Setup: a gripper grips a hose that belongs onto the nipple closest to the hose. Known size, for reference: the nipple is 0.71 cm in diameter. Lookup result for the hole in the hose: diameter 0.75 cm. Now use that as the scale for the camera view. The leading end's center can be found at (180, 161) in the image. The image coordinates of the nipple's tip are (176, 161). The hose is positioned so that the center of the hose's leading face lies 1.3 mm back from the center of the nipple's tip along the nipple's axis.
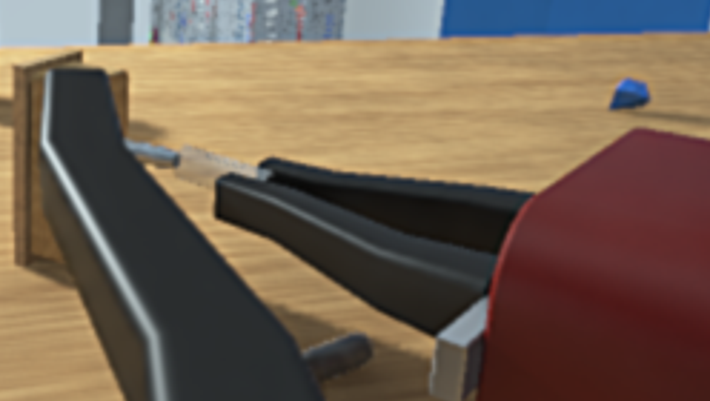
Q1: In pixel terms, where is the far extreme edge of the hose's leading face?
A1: (188, 163)
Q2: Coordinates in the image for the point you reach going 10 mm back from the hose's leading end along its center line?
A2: (209, 170)
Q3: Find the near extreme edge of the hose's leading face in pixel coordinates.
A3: (173, 159)
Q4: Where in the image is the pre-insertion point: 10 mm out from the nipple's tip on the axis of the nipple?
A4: (206, 167)
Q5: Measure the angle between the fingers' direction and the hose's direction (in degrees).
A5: 11°
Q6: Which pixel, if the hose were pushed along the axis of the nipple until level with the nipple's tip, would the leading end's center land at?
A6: (176, 160)
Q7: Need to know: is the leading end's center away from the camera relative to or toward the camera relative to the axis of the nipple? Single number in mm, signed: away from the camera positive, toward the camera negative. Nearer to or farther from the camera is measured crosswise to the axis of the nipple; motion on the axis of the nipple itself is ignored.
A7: 0.1
